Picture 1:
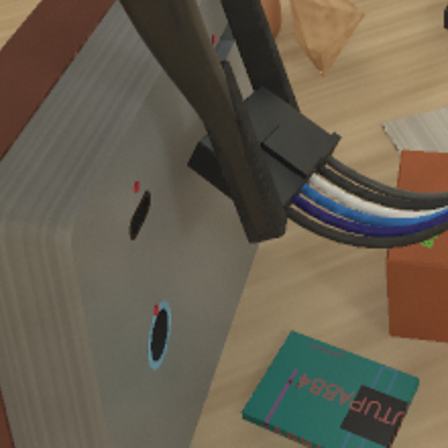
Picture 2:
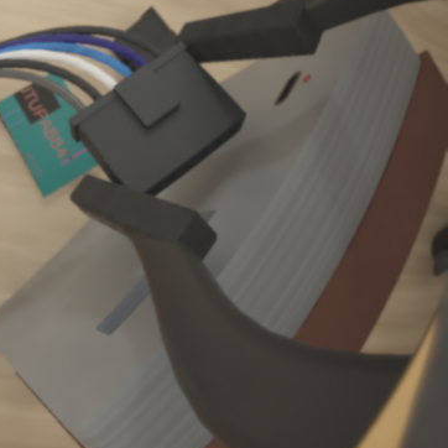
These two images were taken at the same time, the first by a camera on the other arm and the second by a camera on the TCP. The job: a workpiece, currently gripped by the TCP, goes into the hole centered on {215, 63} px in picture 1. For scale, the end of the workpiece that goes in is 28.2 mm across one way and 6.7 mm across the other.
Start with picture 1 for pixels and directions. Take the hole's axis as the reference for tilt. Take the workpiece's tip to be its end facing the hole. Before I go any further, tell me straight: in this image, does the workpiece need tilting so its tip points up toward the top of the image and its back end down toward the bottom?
No
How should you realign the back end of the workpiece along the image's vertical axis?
Tilt it up
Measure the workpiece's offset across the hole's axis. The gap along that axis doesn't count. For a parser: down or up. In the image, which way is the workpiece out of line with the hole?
down
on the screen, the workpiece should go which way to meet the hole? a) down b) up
b
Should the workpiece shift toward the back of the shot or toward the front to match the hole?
Toward the back
